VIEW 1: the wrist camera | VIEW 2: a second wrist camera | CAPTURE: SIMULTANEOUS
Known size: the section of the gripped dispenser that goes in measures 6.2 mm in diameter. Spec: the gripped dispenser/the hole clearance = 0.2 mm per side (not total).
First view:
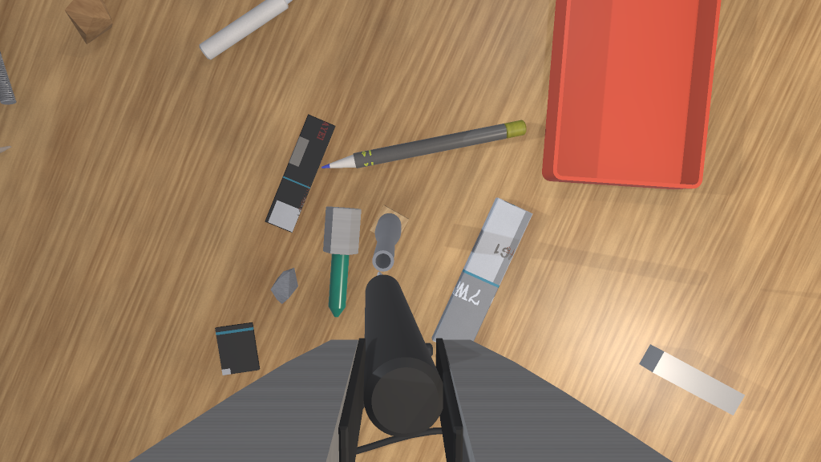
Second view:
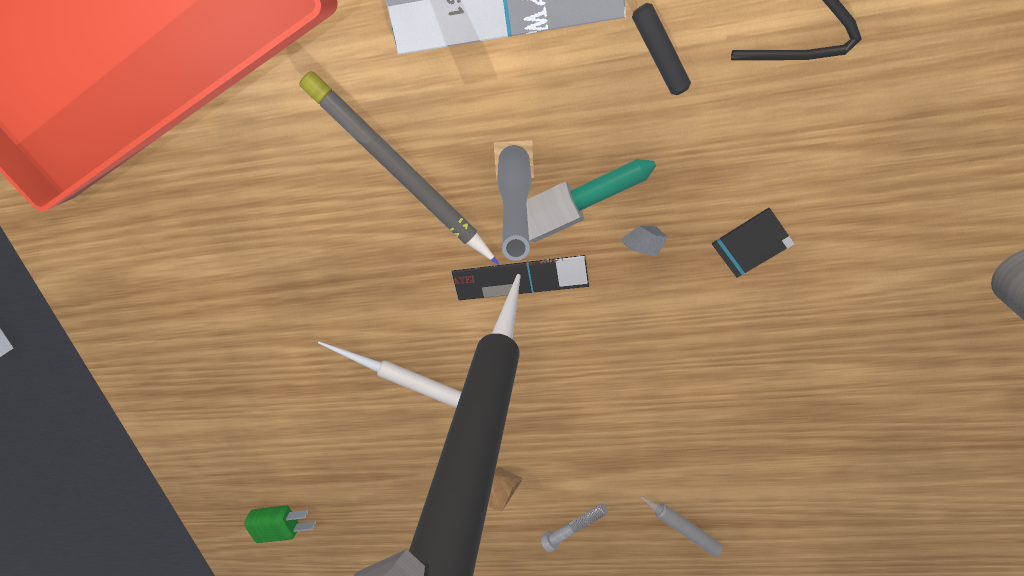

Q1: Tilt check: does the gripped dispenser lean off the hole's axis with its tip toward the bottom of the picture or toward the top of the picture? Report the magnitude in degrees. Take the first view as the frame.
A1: down, 6°
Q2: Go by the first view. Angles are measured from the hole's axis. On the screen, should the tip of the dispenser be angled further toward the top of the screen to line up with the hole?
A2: Yes
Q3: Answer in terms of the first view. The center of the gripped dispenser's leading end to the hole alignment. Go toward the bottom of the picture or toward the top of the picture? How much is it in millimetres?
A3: 0 mm
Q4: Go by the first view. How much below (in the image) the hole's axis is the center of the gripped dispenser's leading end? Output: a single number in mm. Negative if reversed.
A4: 0
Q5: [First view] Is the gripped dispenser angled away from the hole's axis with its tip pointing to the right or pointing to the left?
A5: left
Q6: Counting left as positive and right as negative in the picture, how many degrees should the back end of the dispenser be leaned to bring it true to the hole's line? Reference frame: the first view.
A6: 4°
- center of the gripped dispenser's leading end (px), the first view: (379, 273)
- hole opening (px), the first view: (383, 261)
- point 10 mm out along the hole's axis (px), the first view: (382, 266)
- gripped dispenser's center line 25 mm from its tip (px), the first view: (381, 283)
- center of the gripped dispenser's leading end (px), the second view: (518, 275)
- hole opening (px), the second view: (515, 248)
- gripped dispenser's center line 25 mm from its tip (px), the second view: (507, 317)
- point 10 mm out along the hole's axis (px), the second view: (516, 260)
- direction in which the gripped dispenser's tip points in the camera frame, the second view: [0.15, -0.47, 0.87]
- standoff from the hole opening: 20 mm
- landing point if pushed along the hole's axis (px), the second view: (517, 249)
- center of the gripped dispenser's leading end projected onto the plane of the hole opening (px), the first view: (381, 261)
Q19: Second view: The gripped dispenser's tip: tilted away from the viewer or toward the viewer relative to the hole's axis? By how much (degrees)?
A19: 0°
